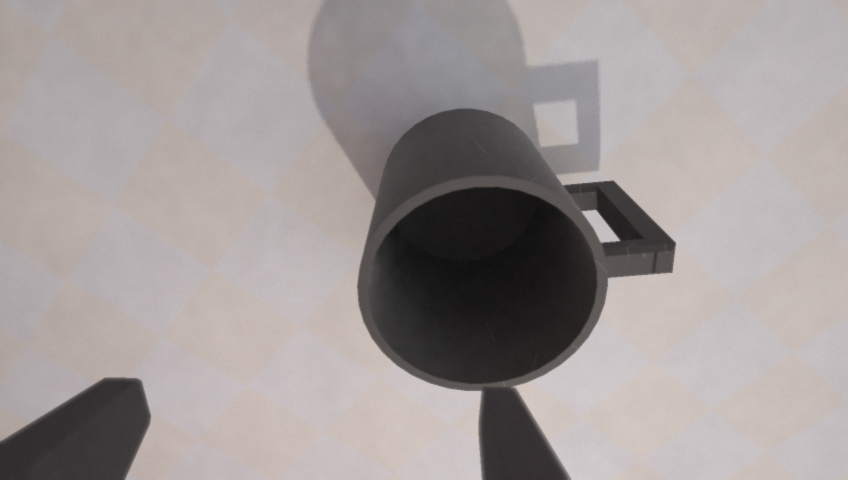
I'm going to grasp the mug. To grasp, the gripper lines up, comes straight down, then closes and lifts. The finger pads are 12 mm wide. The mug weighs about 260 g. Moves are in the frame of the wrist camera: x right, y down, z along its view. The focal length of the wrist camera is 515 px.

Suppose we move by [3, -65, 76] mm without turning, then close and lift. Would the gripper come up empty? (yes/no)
yes

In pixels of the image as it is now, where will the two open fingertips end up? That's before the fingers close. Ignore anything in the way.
[274, 142] and [465, 147]

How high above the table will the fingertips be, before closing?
74 mm

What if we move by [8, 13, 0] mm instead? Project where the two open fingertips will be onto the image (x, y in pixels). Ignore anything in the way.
[185, 464] and [518, 472]

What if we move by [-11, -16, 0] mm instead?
[91, 316] and [425, 324]
